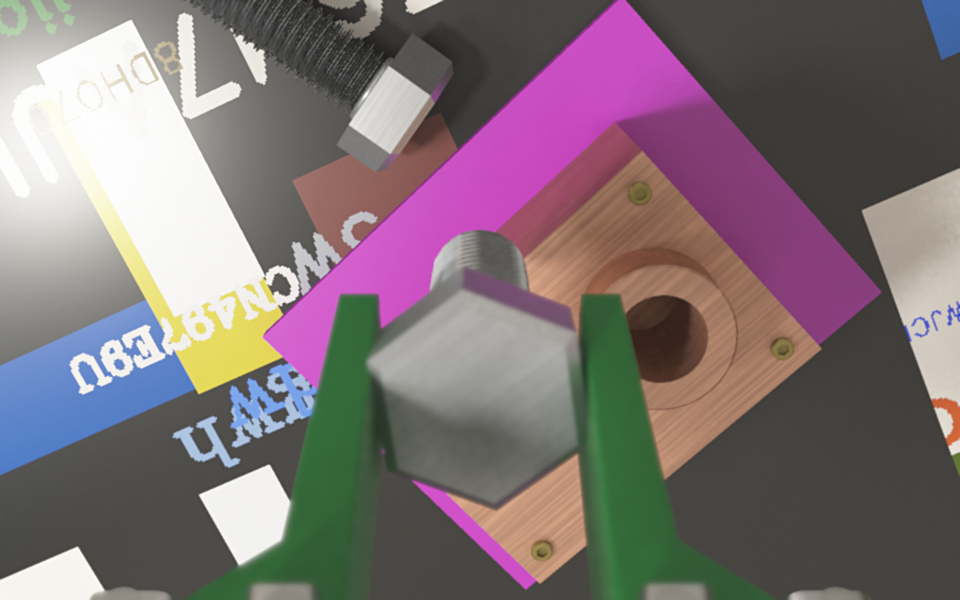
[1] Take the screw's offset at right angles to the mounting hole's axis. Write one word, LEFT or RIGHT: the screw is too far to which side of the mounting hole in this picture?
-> LEFT

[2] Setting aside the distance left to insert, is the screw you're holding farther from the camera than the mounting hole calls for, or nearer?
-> Nearer

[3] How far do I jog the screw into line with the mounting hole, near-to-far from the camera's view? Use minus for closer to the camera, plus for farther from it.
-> +24.0 mm

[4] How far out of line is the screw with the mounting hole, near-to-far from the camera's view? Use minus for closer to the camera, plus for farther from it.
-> -24.0 mm
